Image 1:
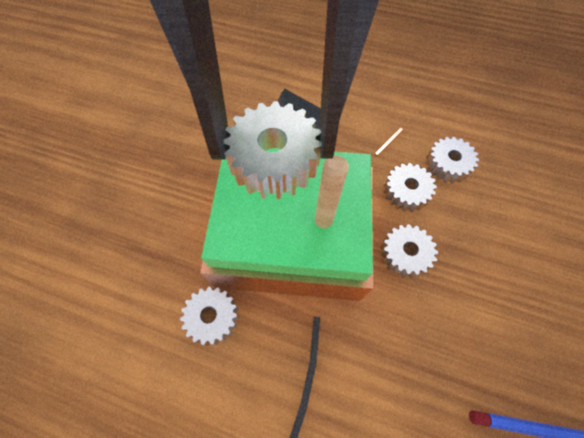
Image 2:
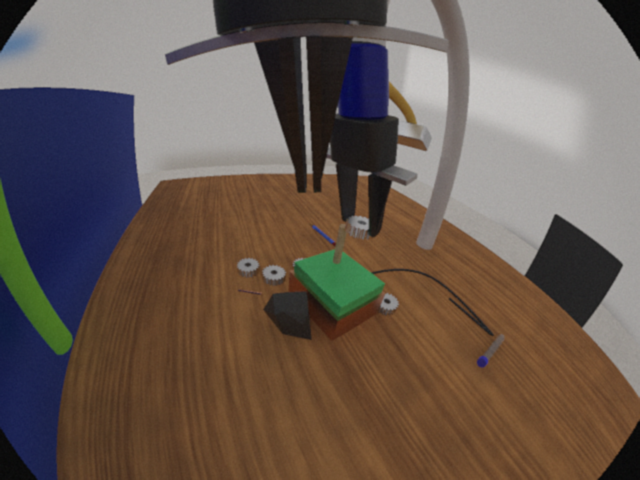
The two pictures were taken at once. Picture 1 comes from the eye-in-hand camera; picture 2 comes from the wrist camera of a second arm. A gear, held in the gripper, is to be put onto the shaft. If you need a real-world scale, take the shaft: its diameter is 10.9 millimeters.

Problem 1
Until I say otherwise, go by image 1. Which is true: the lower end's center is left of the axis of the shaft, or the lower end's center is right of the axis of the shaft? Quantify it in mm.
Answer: Left, 26.4 mm
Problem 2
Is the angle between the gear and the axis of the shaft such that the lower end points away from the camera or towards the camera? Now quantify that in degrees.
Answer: 0°
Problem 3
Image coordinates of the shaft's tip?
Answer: (336, 163)
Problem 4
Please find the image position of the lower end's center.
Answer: (274, 159)
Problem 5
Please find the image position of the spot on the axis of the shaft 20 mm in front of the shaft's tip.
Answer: (343, 132)
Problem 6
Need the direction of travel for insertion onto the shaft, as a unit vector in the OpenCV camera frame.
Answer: [0.02, 0.40, 0.92]
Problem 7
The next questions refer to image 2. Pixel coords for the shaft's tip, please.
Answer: (343, 225)
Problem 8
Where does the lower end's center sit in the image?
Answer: (359, 232)
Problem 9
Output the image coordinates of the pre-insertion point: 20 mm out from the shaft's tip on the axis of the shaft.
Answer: (346, 210)
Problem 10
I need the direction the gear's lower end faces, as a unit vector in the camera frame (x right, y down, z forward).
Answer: [-0.13, 0.86, 0.50]
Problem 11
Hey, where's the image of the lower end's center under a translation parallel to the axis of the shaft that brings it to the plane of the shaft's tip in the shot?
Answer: (359, 234)
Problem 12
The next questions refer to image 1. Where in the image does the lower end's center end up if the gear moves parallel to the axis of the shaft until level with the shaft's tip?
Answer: (274, 163)
